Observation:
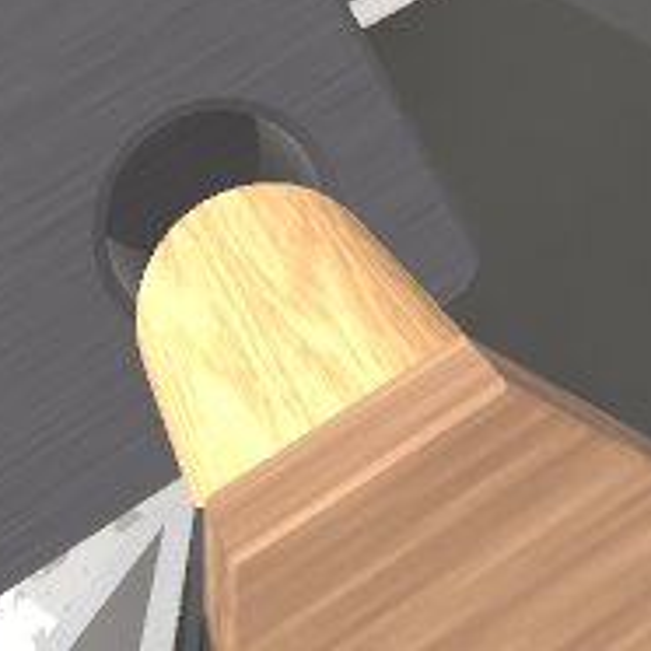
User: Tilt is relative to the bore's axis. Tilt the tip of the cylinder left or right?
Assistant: Left
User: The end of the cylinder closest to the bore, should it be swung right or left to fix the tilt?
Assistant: It should be swung left.
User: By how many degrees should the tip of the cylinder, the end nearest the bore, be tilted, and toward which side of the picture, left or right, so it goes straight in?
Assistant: 2° to the left
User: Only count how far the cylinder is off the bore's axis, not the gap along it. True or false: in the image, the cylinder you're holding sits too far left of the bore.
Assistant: True
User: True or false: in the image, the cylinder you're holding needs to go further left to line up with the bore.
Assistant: False
